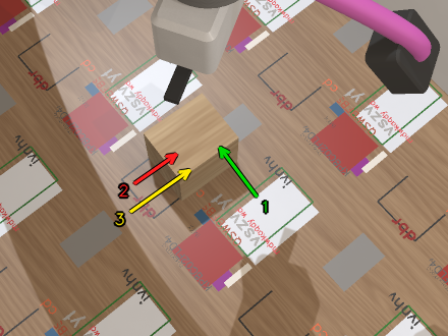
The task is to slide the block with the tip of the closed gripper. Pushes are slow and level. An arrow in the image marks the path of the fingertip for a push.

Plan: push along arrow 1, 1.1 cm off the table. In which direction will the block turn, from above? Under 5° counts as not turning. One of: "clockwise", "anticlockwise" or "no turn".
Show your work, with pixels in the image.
The push goes from (256, 196) to (220, 148).
In the image, it goes mostly up.
The center of mass is at (191, 147). Projected to the push's height, it's at (192, 155).
The push's line passes right of the center of mass.
Pushing up, right of the center of mass, turns it counterclockwise.
Answer: anticlockwise
